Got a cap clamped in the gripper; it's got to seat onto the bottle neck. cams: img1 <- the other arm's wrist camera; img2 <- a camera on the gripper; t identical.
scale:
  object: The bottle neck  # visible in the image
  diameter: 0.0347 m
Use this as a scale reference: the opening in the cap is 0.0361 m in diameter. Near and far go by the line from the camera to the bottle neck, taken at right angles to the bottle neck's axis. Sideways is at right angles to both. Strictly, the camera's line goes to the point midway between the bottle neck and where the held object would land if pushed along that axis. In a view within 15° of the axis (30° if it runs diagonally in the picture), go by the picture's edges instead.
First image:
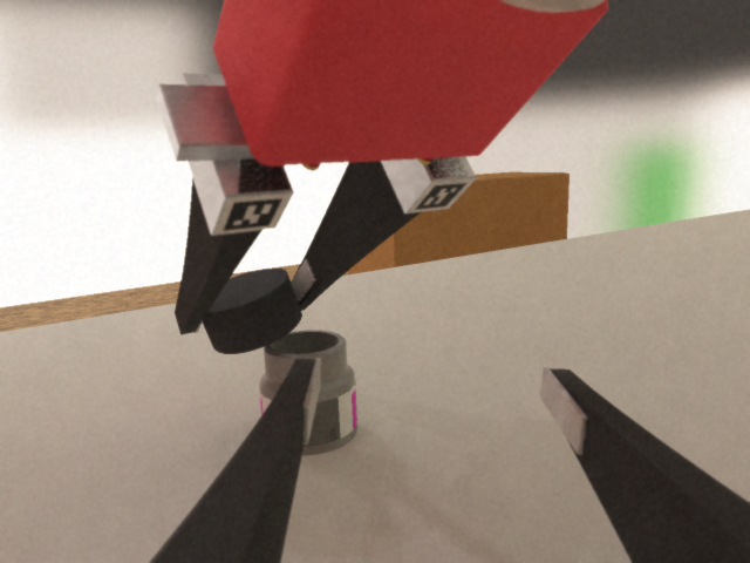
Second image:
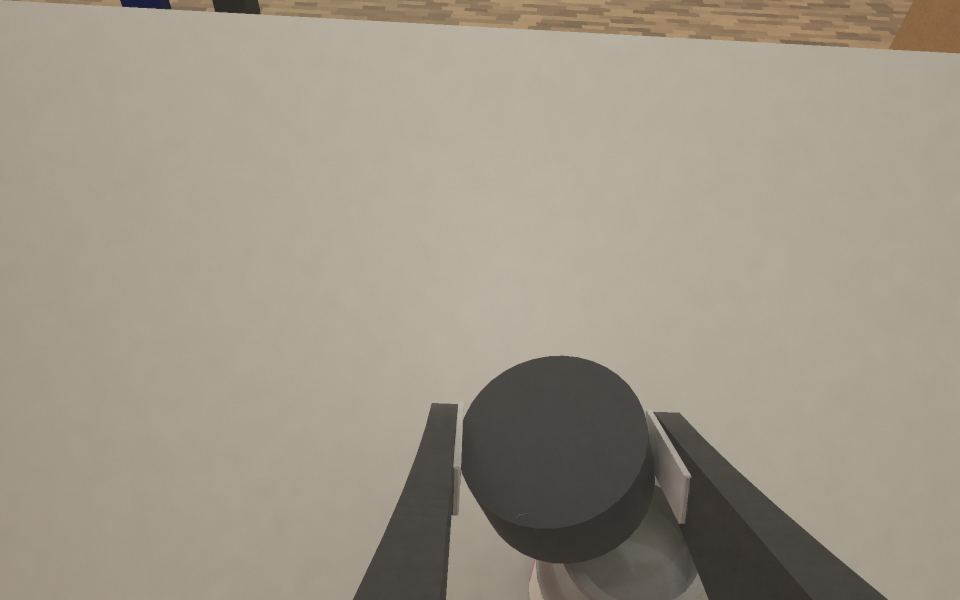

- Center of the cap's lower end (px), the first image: (258, 329)
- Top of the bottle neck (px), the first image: (305, 342)
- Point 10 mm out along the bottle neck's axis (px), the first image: (303, 319)
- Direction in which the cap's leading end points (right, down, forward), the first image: [0.27, 0.89, 0.37]
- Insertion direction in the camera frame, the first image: [0.03, 0.97, 0.22]
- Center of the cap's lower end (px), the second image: (565, 476)
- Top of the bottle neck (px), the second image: (636, 539)
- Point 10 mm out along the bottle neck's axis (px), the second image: (646, 520)
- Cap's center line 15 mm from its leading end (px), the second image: (553, 445)
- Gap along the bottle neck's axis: 6.3 mm
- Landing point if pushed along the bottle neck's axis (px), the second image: (562, 488)
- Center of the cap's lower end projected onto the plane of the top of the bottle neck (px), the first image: (259, 343)

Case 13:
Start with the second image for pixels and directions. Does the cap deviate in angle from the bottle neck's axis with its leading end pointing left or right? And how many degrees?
Right, 14.9°

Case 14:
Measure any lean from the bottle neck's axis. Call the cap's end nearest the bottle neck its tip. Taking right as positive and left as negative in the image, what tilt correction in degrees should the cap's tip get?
-14.9°

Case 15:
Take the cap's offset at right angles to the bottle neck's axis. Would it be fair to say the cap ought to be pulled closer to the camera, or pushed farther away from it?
pulled

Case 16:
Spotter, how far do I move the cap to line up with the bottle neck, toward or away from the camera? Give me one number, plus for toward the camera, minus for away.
+3.7 mm
